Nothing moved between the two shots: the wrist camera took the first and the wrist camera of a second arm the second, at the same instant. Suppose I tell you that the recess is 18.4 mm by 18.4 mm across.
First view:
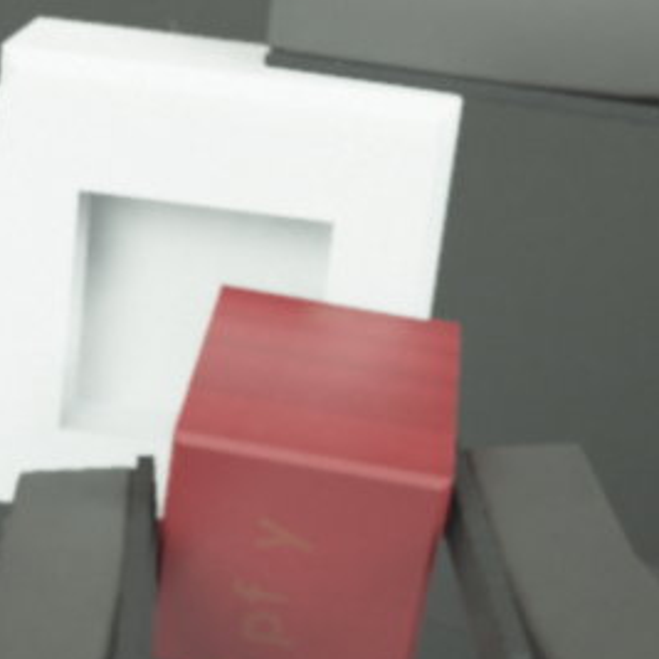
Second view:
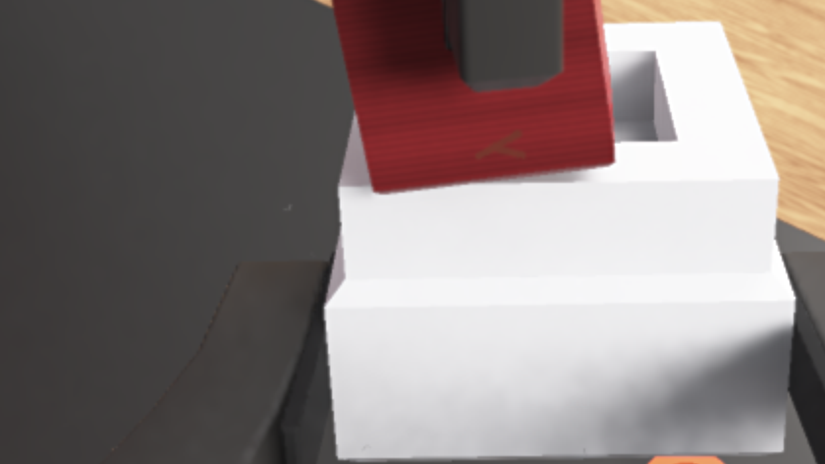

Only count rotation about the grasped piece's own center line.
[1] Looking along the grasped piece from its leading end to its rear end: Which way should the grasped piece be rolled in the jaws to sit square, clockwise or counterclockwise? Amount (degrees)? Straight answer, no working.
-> clockwise, 10.3°
